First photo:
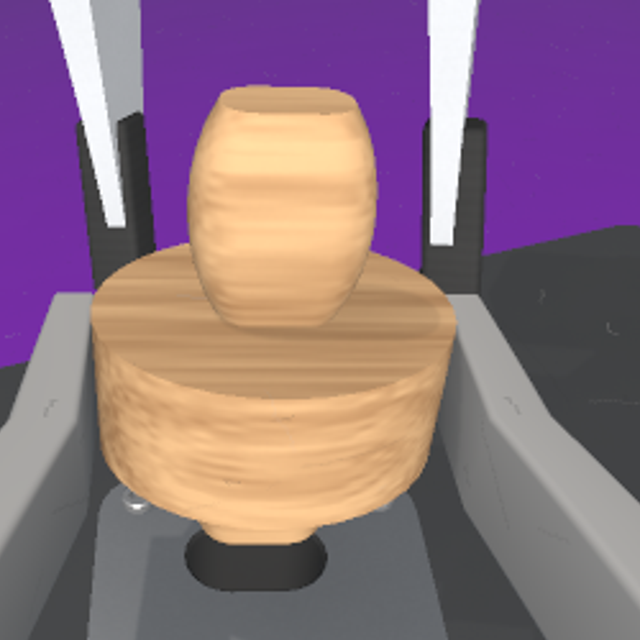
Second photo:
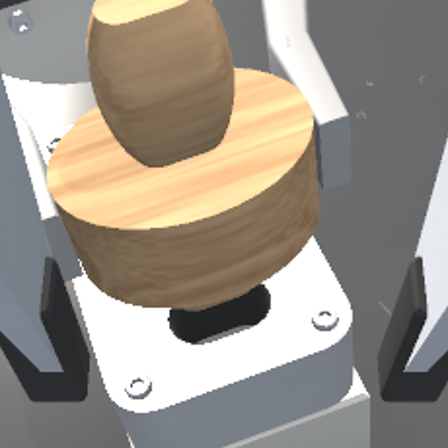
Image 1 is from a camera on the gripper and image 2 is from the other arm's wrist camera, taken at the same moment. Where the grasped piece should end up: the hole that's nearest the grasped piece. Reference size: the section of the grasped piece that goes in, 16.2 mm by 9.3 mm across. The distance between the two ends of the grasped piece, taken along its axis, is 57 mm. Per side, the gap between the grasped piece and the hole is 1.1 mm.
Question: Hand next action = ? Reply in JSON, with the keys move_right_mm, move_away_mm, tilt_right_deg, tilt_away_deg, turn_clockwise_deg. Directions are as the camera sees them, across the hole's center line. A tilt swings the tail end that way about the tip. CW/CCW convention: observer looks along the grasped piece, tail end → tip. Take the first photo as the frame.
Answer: {"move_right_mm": 0.0, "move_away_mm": 0.0, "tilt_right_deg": 0, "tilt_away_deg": 0, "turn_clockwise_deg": 0}
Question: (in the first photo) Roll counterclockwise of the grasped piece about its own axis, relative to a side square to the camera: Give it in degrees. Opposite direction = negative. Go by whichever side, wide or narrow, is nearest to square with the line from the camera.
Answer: 7
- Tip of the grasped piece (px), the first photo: (259, 518)
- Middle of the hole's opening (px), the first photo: (256, 555)
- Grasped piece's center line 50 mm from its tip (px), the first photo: (284, 165)
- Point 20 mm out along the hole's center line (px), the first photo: (265, 448)
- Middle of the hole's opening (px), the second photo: (219, 309)
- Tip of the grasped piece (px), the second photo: (213, 284)
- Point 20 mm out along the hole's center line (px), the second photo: (202, 237)
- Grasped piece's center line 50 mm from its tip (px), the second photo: (156, 45)
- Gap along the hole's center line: 7.4 mm
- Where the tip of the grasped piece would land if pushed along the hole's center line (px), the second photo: (219, 309)
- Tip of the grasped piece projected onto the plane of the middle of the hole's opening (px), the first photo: (256, 555)
